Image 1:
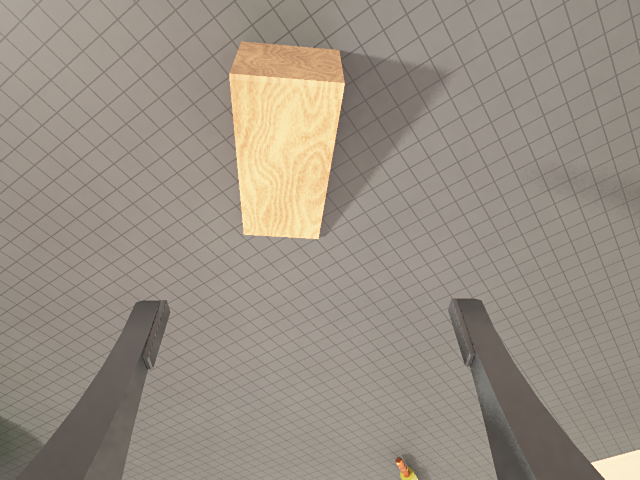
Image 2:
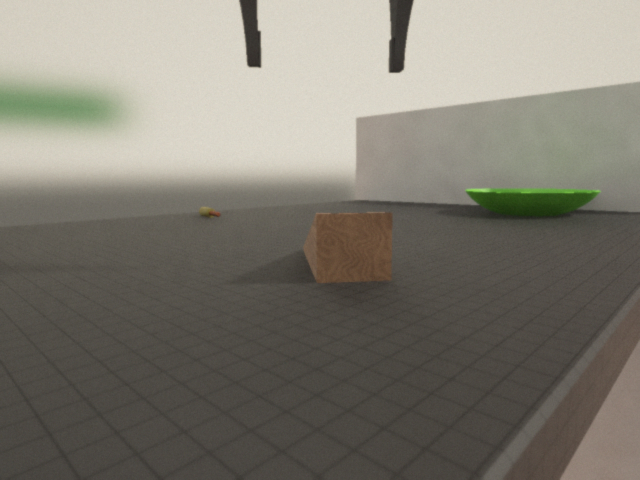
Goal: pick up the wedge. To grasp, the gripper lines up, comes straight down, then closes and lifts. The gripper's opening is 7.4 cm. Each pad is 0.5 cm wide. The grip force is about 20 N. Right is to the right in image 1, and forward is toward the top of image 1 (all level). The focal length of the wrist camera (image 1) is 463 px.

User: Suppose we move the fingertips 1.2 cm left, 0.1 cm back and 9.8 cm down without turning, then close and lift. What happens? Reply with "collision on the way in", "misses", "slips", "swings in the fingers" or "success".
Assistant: success

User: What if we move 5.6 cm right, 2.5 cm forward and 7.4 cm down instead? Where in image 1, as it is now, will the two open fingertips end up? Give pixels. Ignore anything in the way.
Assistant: [361, 99] and [567, 100]

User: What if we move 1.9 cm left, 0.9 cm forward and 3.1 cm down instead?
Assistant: [122, 210] and [367, 210]
